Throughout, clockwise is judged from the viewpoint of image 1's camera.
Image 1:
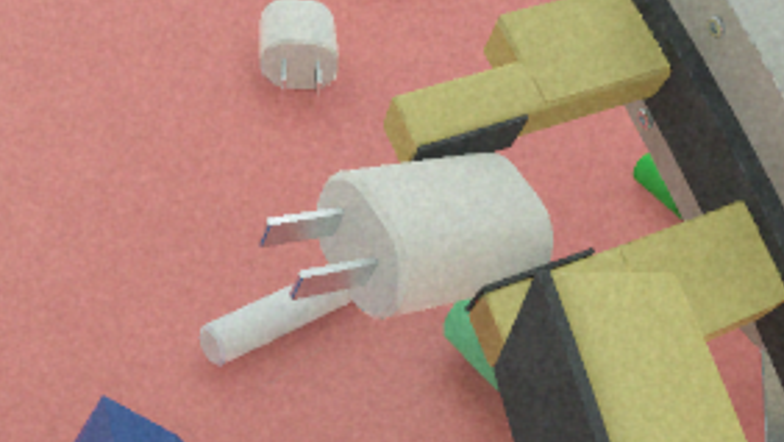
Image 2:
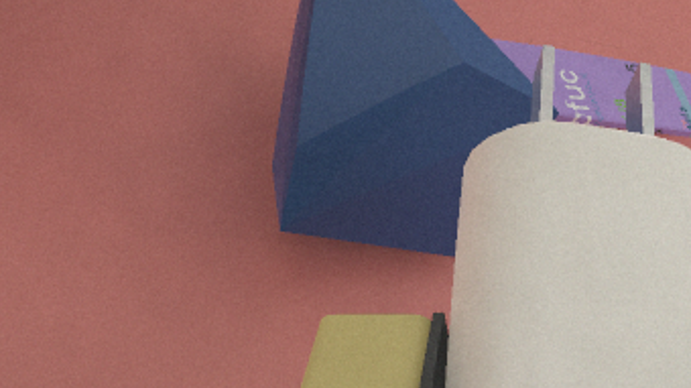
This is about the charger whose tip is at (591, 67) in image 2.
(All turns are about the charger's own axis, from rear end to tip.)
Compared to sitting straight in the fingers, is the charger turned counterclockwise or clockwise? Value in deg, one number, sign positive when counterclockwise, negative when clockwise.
15
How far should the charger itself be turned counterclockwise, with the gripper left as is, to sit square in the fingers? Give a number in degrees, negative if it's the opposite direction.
-15
